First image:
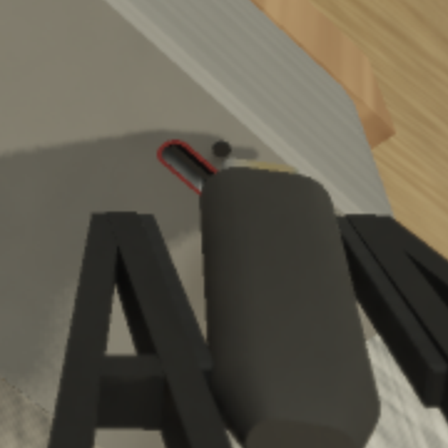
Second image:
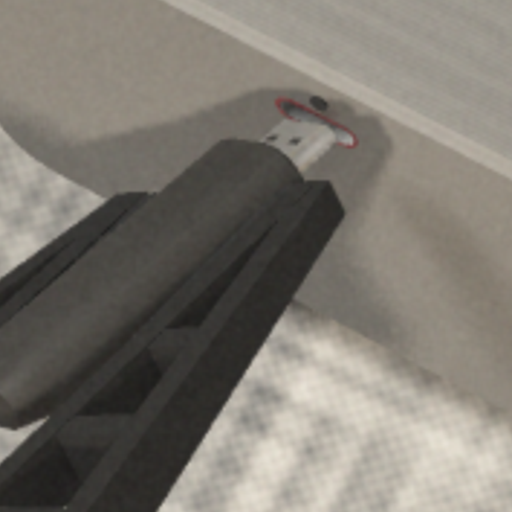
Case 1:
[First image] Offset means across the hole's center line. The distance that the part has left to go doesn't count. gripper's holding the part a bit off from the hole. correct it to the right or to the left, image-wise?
to the left
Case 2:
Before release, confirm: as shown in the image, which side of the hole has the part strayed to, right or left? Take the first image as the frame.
Right
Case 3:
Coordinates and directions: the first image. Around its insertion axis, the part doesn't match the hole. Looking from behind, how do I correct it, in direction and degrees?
Clockwise by 42.5°
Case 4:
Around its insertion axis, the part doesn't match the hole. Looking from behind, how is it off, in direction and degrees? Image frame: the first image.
Counter-clockwise by 42.5°
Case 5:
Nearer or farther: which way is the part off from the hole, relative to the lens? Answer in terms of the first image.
Nearer
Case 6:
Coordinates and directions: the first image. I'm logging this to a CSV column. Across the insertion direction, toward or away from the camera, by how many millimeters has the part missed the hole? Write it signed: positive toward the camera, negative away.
2
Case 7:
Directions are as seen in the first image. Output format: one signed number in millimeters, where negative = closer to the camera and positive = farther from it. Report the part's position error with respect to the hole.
-2
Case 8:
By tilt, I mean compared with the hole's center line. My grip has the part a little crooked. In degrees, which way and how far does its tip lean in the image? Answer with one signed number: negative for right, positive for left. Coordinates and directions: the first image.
-3.0°
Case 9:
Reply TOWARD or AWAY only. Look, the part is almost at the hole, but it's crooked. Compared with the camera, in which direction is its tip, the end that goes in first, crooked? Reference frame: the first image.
AWAY
